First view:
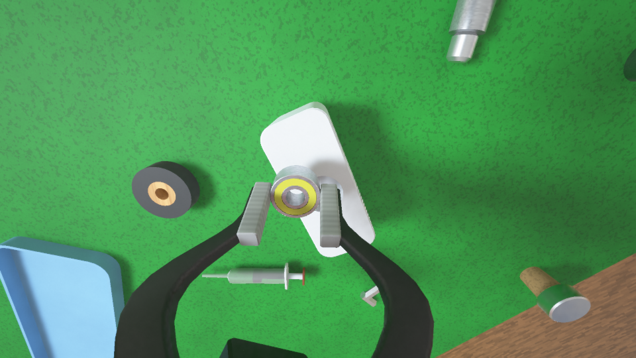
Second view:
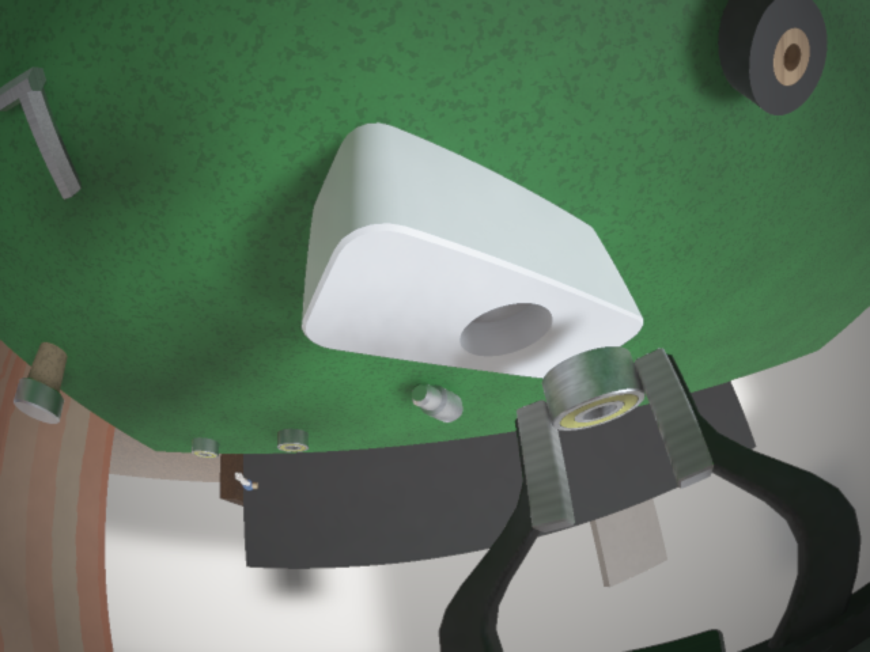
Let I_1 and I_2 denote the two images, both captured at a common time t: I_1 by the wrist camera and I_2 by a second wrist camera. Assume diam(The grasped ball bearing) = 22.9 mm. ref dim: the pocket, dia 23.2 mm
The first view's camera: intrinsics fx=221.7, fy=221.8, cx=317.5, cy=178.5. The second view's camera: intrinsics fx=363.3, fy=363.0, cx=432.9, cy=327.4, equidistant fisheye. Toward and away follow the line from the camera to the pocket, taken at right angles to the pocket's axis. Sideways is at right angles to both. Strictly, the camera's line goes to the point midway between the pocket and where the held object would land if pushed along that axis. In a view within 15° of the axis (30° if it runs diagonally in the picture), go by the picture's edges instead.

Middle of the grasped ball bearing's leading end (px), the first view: (296, 186)
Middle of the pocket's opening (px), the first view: (322, 194)
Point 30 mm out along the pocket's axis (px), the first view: (323, 225)
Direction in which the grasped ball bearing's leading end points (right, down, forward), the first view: [-0.02, -0.45, 0.90]
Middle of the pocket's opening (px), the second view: (506, 332)
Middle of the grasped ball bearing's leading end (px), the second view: (587, 371)
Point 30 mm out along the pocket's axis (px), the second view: (540, 453)
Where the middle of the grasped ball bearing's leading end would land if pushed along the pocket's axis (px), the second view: (569, 326)
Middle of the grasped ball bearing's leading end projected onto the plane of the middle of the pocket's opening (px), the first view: (299, 176)
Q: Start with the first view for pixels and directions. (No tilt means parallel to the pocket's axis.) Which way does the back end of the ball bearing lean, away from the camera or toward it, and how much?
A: Away from the camera, 3 degrees.
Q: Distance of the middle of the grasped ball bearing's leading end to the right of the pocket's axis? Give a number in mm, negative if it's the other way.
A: -14.2
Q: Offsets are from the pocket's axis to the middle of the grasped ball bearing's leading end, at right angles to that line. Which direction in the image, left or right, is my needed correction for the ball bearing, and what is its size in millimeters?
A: Right, 14.2 mm
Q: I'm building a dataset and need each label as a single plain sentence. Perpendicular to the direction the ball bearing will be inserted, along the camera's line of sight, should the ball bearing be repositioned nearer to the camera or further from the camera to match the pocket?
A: It should be repositioned further from the camera.
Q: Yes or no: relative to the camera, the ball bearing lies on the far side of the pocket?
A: No
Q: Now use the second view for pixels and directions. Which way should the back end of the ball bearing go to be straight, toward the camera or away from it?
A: Away from the camera, by 3°.
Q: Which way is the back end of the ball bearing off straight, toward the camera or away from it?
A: Toward the camera, by 3°.
